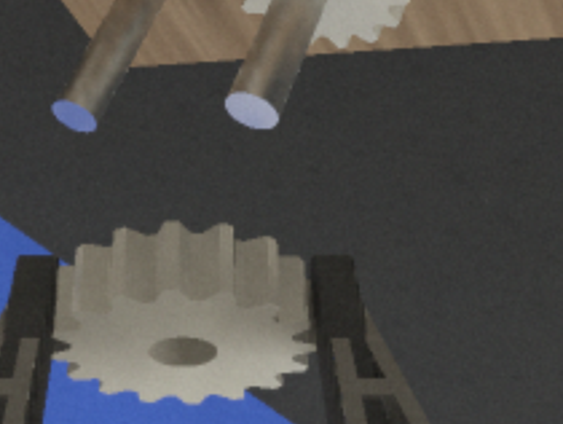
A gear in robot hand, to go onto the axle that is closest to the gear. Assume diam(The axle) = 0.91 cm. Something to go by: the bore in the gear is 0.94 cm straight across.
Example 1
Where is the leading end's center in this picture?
(183, 287)

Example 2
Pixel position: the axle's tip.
(251, 111)

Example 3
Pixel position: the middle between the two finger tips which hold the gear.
(184, 273)

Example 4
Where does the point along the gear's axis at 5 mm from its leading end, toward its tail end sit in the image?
(183, 320)

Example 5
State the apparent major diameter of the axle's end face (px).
56

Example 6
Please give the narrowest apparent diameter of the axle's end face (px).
31

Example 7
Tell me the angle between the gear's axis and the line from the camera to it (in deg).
62.5

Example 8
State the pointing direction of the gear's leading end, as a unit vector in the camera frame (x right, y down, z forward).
[0.00, -0.74, 0.67]

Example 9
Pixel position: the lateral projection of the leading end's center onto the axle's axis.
(176, 284)

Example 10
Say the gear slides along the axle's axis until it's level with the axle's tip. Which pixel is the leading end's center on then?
(257, 113)

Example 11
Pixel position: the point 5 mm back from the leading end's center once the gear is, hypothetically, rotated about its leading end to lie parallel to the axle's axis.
(169, 319)

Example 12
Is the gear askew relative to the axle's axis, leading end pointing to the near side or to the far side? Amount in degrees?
7.0 deg to the far side
